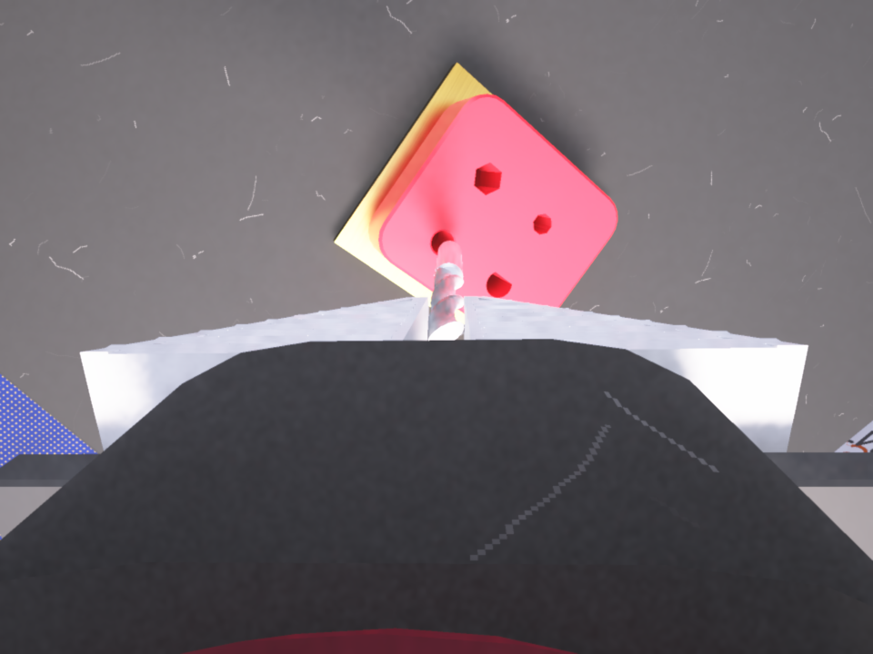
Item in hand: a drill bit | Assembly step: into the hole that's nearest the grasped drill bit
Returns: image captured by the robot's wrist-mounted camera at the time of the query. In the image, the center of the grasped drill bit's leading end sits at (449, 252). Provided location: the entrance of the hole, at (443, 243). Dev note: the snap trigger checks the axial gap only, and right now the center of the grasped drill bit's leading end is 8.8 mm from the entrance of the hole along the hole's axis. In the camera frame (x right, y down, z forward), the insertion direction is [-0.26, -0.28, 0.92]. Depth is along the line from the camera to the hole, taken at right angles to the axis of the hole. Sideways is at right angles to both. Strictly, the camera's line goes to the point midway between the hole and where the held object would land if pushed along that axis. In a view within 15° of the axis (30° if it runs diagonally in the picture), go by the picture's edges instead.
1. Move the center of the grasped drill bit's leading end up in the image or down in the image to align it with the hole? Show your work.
Leading end at (449, 252), hole at (443, 243)
Gap along the axis ≈ 8.8 mm
Pushed straight in, it lands at (443, 248)
Its miss has a component of 4.7 px down in the image
Scale that way ≈ 2.63 px/mm
Offset = 4.7 / 2.63 = 1.8 mm
Answer: Up

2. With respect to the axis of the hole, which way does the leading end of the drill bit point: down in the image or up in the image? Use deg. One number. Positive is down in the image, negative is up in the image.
-9

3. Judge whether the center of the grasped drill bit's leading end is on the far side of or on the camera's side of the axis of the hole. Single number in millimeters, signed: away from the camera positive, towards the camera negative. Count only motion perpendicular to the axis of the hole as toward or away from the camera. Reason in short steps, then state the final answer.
Leading end at (449, 252), hole at (443, 243)
Gap along the axis ≈ 8.8 mm
Pushed straight in, it lands at (443, 248)
Its miss has a component of 2.8 px away from the camera
Scale that way ≈ 2.48 px/mm
Offset = 2.8 / 2.48 = 1.1 mm
Answer: 1.1

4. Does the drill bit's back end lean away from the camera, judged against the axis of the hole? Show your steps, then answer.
Leading end at (449, 252)
50 mm back along its center line: (448, 284)
If it were straight, that would be at (500, 279)
The difference has a component of 40.6 px towards the camera
At about 3.25 px/mm, that's 40.6 / 3.25 = 12.5 mm
Its back end leans asin(12.5 / 50) = 14° that way, so its leading end points away from the camera
Answer: No

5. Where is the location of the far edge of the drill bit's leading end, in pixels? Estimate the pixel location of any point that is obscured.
(457, 256)

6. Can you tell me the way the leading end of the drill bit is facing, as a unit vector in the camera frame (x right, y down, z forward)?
[0.03, -0.31, 0.95]

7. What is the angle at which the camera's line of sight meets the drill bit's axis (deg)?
10°

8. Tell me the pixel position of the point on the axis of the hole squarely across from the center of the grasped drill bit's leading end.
(449, 246)
